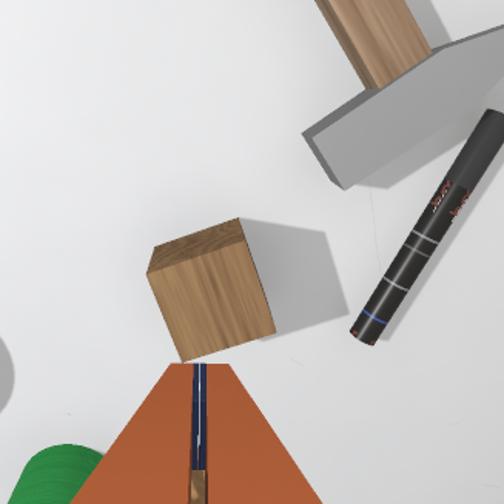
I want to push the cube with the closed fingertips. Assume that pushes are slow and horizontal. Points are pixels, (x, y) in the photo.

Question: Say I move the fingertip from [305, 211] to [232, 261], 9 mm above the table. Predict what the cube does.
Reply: It slides along with almost no turn.
